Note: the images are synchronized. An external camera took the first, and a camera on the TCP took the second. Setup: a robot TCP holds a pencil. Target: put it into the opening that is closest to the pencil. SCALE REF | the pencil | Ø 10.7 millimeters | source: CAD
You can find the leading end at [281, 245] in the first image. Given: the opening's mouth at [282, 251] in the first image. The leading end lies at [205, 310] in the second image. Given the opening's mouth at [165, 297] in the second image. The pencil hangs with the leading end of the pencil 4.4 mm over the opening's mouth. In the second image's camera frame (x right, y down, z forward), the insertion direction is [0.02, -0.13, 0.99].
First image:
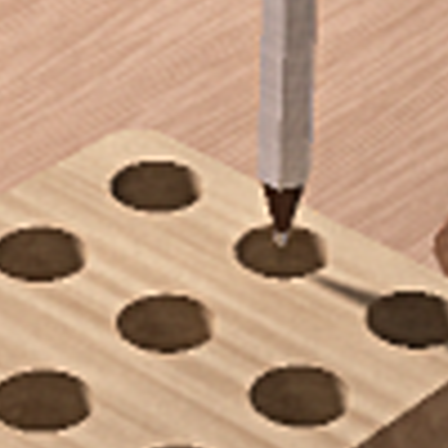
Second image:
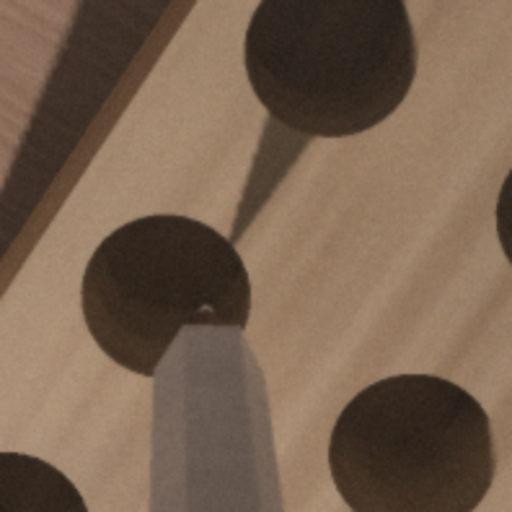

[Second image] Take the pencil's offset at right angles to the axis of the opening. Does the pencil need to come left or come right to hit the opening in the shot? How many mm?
Left, 4.4 mm

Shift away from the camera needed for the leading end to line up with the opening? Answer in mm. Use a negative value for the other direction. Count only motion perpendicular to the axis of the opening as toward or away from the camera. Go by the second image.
0.7
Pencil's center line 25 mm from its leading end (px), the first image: [285, 136]

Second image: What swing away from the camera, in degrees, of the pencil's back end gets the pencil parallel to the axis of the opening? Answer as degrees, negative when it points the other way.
1

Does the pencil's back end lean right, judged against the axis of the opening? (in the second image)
Yes

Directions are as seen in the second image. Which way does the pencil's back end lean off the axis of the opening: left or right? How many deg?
3° right
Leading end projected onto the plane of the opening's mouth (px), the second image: [207, 295]
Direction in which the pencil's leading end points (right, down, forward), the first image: [-0.08, 0.74, 0.67]
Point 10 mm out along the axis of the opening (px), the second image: [160, 332]
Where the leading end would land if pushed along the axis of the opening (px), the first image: [280, 264]
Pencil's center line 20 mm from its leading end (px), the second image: [210, 386]
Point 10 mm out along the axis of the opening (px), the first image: [284, 207]
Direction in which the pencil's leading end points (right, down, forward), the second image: [-0.03, -0.12, 0.99]

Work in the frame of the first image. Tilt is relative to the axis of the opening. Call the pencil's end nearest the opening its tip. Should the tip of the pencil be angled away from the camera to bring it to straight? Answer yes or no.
no

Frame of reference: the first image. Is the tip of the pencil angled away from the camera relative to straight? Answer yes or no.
yes
